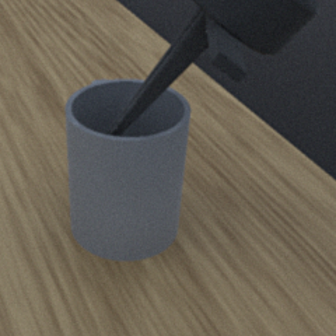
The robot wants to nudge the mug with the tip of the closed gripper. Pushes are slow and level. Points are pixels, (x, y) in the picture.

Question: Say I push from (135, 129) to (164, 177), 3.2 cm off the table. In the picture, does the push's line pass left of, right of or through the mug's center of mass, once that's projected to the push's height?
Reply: Right of it

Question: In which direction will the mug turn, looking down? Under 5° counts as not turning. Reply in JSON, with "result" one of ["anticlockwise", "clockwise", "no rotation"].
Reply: {"result": "clockwise"}
